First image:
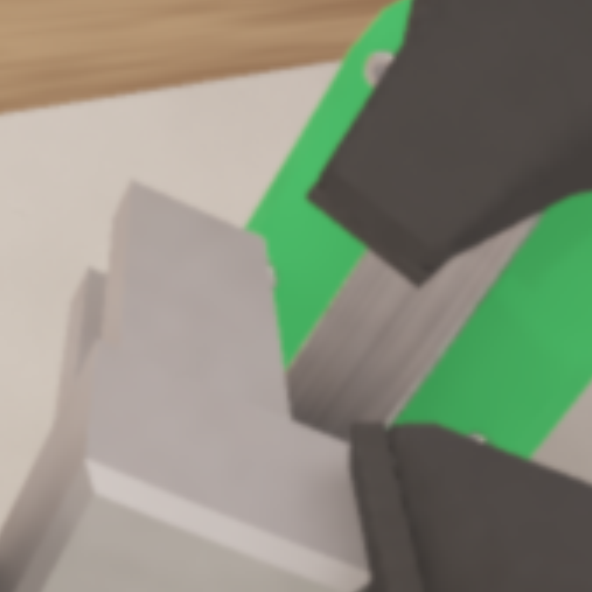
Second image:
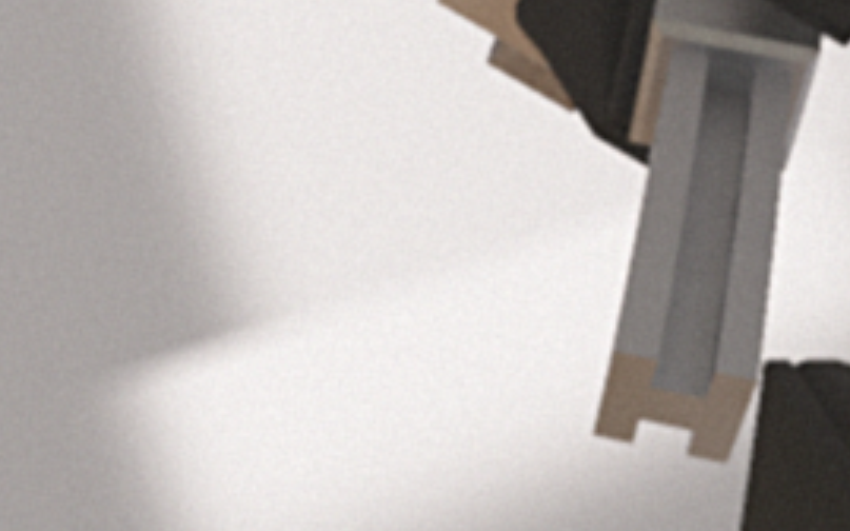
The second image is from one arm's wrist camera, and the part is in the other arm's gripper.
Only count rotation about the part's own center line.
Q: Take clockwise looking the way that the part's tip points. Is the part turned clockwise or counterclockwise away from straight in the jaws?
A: Clockwise
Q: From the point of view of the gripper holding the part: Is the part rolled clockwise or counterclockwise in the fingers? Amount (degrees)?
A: Clockwise, 25°
